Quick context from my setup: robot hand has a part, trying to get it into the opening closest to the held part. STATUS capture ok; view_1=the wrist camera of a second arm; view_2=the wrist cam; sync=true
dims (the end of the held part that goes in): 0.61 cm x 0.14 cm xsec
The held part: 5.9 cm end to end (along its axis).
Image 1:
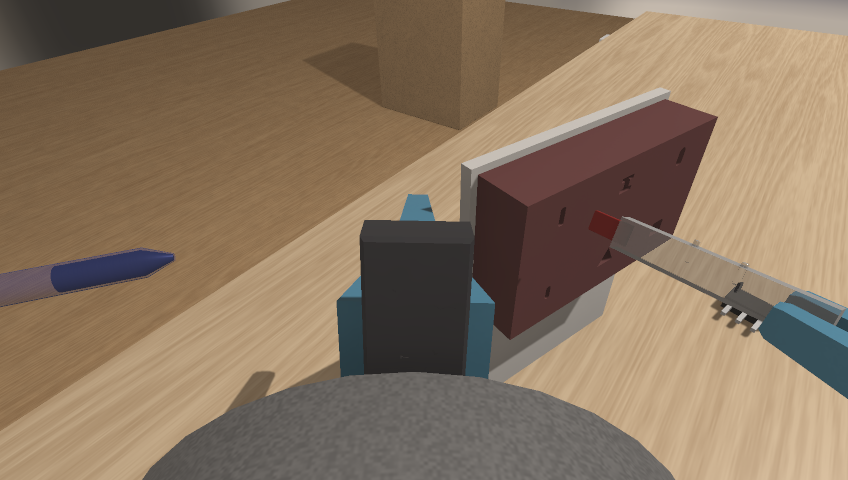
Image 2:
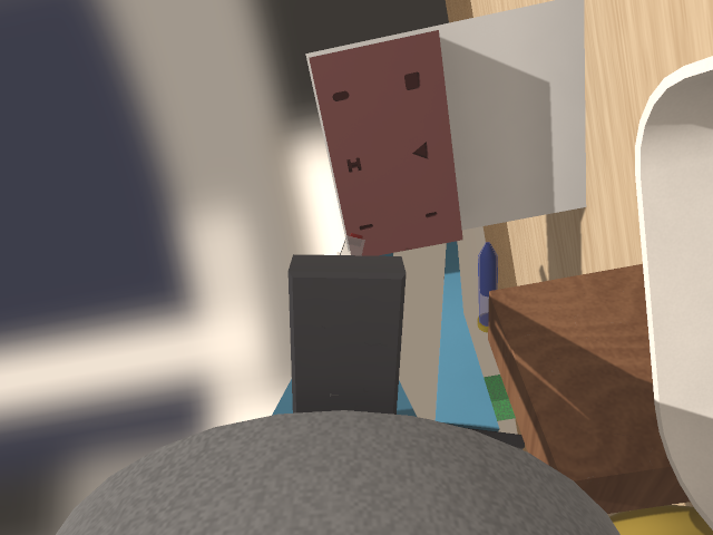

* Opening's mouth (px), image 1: [562, 216]
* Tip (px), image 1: [592, 219]
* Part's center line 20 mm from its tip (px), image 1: [655, 248]
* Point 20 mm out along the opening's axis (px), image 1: [615, 249]
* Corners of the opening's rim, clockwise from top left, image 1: [561, 209], [566, 206], [562, 224], [558, 226]
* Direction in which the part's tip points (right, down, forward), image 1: [-0.58, -0.40, 0.71]
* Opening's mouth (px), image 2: [366, 227]
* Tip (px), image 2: [356, 235]
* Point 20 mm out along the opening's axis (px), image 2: [367, 240]
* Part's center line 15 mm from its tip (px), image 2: [353, 246]
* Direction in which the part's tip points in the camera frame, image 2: [0.10, -0.39, 0.92]
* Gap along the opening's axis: 10.6 mm
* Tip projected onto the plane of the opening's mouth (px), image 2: [356, 228]
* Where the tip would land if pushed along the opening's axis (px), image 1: [564, 203]

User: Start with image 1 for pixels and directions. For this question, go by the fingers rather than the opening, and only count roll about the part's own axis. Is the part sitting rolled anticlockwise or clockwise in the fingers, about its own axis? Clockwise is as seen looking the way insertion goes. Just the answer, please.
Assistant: Clockwise

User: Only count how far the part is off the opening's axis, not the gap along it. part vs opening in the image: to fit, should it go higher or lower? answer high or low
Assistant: low

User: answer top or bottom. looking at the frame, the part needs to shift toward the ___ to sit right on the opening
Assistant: bottom

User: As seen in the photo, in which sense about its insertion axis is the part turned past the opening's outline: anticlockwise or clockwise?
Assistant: clockwise

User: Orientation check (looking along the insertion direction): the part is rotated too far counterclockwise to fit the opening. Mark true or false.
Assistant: False

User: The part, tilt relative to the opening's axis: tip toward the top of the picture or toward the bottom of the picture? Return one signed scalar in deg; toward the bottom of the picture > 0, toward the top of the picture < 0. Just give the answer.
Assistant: +5

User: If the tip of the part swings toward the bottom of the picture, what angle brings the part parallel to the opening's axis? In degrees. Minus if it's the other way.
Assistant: -5

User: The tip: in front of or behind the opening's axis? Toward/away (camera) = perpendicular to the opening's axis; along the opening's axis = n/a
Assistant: In front

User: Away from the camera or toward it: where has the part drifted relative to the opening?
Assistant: Toward it

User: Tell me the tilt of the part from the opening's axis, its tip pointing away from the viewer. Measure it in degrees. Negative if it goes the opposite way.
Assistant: +4

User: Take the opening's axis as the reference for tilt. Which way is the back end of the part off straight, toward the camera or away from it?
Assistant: Toward the camera, by 4°.

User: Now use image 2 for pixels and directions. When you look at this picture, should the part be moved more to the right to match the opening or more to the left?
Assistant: right

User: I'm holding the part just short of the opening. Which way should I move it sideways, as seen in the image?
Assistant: Right.
